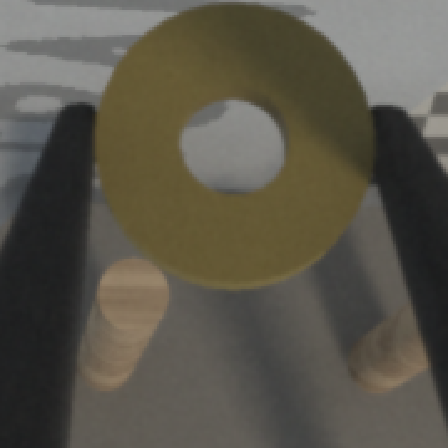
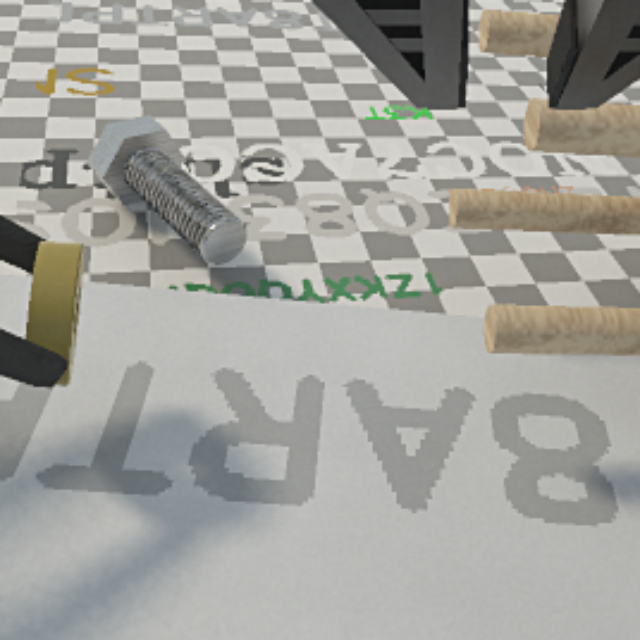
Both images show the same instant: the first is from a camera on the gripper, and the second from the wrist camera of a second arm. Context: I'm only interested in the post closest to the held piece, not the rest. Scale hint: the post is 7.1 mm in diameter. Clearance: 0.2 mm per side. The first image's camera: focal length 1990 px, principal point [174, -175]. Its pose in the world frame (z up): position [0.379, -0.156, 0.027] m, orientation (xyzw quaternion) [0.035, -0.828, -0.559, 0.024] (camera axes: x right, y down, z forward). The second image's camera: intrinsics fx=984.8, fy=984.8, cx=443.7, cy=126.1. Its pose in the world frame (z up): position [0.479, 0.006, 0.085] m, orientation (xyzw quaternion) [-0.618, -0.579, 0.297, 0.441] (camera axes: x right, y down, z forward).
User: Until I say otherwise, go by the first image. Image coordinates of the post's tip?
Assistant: [133, 294]
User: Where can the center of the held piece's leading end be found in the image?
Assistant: [231, 151]
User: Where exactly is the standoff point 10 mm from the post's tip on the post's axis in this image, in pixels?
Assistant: [140, 277]
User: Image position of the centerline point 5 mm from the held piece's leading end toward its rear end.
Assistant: [234, 140]
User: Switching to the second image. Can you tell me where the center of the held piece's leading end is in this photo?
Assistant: [77, 313]
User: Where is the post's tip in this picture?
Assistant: [489, 328]
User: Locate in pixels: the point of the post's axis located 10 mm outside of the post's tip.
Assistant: [423, 327]
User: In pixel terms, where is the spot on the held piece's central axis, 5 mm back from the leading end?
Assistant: [38, 312]
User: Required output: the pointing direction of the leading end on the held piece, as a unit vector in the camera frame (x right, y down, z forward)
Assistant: [0.95, 0.09, 0.30]
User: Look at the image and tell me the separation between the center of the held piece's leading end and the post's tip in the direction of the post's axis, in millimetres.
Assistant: 58.5 mm
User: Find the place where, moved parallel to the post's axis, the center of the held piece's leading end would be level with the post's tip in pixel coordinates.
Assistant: [484, 321]
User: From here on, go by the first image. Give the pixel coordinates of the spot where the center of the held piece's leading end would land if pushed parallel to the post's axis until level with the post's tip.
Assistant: [166, 282]
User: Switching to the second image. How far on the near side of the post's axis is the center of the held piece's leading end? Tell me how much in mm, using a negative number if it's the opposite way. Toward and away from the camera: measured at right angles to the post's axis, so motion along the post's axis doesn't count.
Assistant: -3.3
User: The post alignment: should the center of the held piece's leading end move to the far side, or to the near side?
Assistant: Near side
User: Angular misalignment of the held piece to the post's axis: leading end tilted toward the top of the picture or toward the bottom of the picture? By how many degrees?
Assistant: Down, 1 degree
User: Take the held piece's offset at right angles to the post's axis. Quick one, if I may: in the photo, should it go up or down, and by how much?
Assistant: Down, 1.0 mm
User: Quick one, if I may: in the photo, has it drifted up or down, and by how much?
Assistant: Up, 1.0 mm
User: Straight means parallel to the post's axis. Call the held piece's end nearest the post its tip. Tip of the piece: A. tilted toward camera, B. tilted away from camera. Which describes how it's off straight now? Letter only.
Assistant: B
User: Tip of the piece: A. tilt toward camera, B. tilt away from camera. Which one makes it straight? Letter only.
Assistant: A
